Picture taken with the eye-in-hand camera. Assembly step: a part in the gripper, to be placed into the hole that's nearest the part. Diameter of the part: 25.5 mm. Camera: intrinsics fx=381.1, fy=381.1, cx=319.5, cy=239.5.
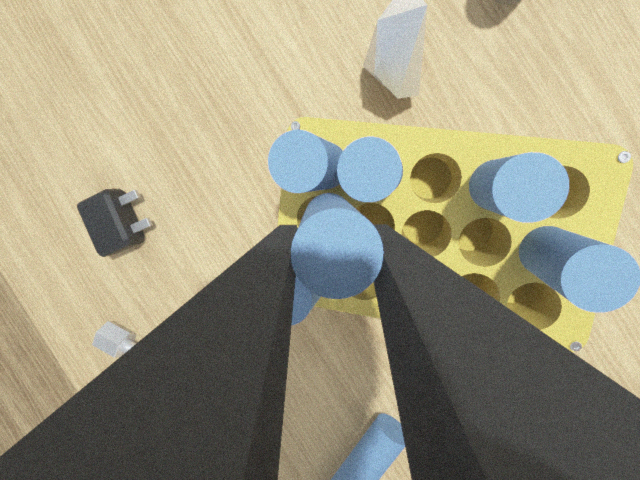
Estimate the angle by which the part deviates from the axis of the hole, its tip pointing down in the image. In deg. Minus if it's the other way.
0
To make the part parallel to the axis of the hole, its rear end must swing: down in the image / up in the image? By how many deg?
0°
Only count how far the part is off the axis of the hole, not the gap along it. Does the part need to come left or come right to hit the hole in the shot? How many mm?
Left, 7 mm
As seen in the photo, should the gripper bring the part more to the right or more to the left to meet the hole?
It should bring it more to the left.
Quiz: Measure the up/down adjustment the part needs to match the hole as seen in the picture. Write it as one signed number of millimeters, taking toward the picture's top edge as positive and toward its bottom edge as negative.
-2 mm
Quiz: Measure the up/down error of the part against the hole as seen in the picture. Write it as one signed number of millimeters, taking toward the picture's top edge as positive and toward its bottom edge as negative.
+2 mm
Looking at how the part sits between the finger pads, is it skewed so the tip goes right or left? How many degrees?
0°
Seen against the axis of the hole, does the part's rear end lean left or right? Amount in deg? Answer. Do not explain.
Right, 13°
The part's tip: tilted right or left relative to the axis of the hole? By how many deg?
Left, 13°
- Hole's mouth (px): (318, 219)
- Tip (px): (328, 217)
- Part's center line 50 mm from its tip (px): (331, 229)
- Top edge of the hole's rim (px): (318, 196)
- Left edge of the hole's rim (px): (296, 218)
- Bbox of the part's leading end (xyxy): [305, 193, 352, 240]
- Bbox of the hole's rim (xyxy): [296, 196, 341, 241]
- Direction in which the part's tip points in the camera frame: [0.00, -0.16, 0.99]
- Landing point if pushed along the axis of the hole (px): (331, 215)
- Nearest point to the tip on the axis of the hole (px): (315, 220)
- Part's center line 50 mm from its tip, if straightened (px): (304, 229)
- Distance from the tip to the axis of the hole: 0.8 cm
